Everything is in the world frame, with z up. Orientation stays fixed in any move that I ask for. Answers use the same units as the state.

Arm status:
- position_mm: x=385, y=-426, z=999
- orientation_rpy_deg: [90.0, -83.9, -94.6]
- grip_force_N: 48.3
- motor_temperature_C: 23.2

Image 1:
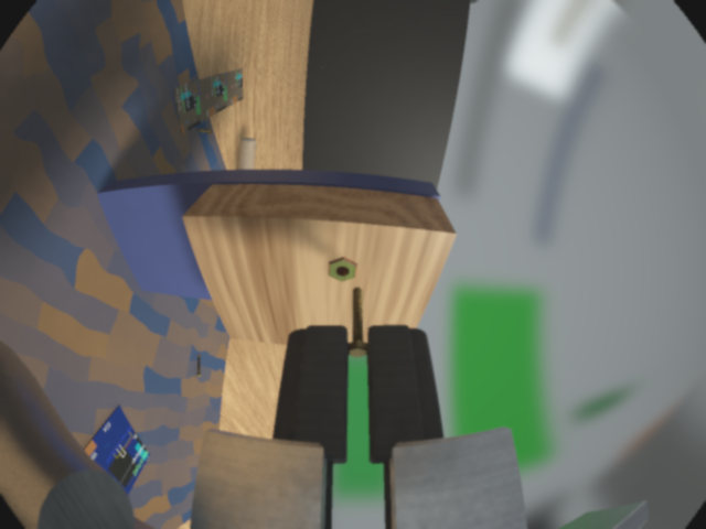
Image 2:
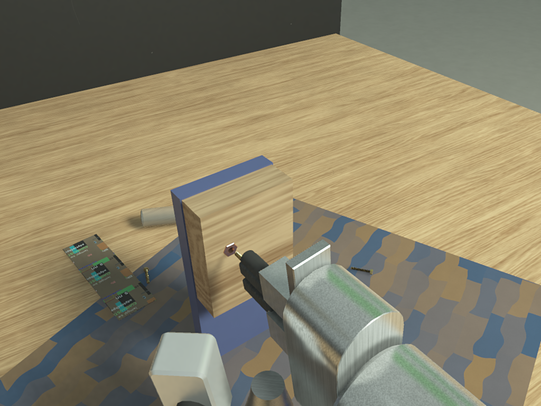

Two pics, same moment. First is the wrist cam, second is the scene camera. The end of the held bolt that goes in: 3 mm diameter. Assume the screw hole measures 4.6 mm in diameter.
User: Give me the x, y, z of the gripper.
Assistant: x=385, y=-426, z=999
